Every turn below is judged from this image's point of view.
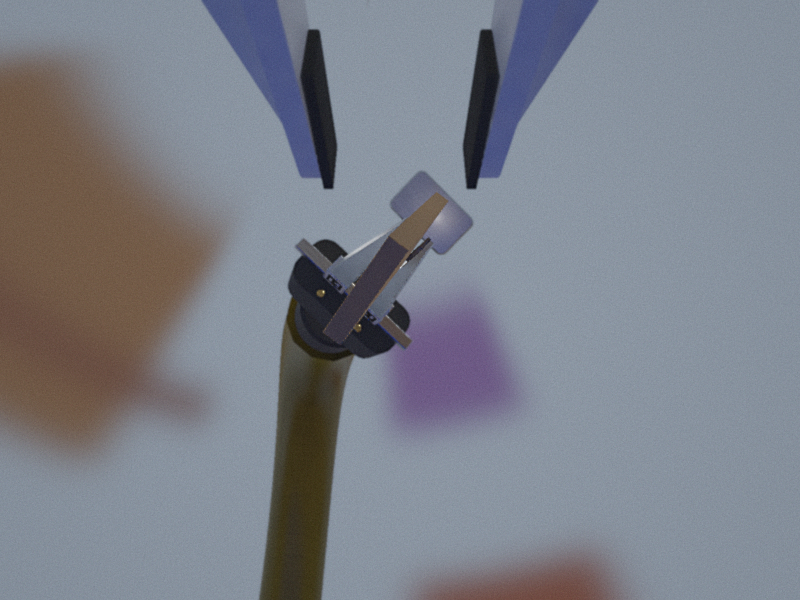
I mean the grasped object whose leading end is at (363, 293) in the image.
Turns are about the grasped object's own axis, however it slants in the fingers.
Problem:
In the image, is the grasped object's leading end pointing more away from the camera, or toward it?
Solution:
toward

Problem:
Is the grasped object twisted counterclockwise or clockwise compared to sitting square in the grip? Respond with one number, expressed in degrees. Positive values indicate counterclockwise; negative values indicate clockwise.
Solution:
+8.4
